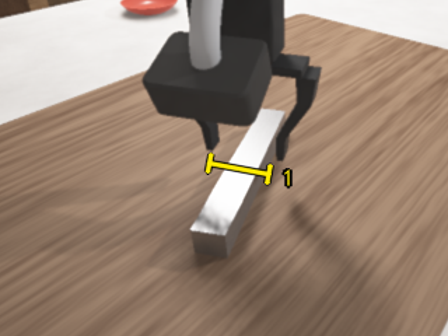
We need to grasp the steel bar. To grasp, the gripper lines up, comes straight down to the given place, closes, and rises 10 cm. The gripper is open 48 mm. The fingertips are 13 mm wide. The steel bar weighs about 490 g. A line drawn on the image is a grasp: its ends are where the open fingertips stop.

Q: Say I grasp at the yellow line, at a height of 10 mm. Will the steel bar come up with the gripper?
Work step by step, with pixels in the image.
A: Open fingertips: (209, 163) and (268, 174)
Way in: clear.
The fingers overlap it by 10 mm from their tips.
Width at the pads: 21 mm
Once gripped, the pads press on it head-on.
Weight: about 490 g
Center of mass: (247, 169), 1 mm horizontally from the middle of where it's gripped
The pads can hold that.
Answer: Yes
